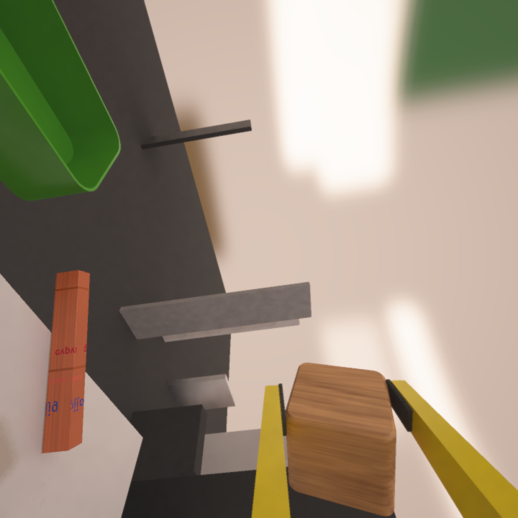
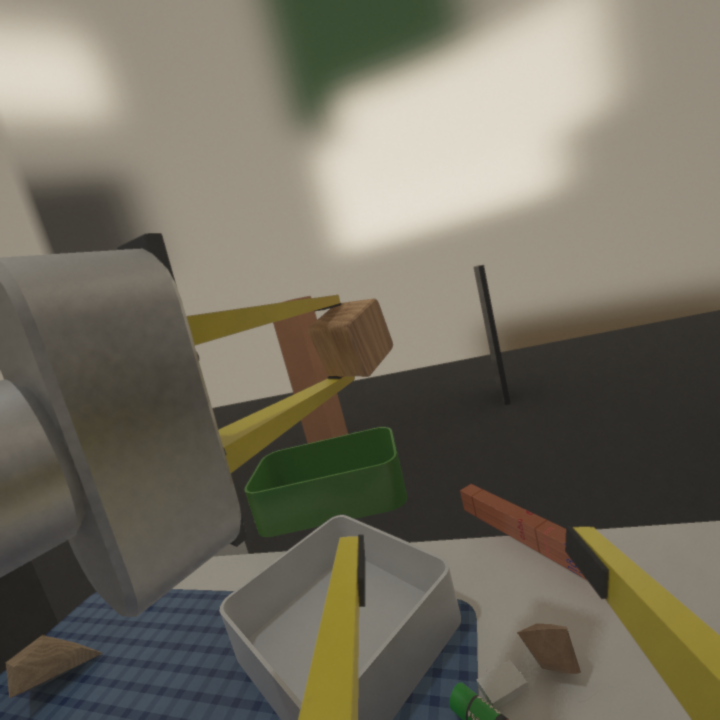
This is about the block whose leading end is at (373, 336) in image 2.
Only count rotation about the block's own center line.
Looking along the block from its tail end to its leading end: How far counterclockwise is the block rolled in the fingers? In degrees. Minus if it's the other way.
-17
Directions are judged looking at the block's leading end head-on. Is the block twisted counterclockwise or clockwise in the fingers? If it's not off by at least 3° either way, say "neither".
Counterclockwise
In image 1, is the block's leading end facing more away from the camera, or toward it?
Away
